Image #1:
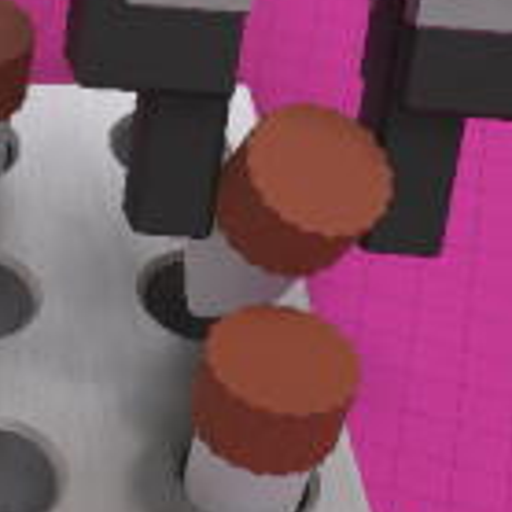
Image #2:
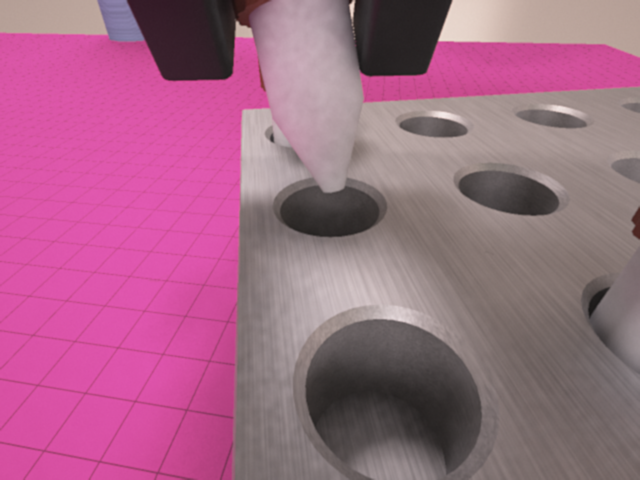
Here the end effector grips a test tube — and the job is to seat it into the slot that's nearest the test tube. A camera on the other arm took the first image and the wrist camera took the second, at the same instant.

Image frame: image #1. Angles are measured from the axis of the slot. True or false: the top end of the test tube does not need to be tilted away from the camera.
False
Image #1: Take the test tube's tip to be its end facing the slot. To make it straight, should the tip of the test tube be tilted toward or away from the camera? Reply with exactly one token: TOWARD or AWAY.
TOWARD
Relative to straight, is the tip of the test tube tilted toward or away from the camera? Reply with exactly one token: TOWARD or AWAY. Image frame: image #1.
AWAY
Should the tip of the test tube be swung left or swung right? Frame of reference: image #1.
It should be swung right.
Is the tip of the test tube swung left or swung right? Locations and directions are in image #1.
It's swung left.
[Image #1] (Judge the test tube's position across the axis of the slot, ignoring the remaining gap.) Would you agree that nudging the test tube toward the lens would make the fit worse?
Yes
